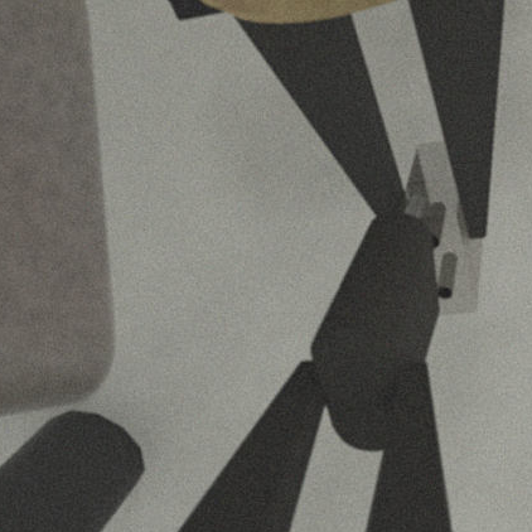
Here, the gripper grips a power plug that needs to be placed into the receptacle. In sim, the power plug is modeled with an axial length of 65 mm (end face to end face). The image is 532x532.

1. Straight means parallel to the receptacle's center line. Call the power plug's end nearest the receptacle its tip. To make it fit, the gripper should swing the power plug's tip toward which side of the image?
Left
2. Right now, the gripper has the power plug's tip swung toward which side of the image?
Right
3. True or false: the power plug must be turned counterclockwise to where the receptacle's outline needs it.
True
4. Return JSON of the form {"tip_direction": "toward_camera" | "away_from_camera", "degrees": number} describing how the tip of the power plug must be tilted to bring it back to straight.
{"tip_direction": "away_from_camera", "degrees": 2}
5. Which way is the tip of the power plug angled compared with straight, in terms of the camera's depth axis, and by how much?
Toward the camera, 2°
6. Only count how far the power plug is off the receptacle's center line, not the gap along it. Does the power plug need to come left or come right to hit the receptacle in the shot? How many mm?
Right, 7 mm
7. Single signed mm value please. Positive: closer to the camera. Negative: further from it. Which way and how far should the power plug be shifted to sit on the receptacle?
-13
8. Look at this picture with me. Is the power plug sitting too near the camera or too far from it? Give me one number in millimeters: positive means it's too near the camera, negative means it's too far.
+13 mm
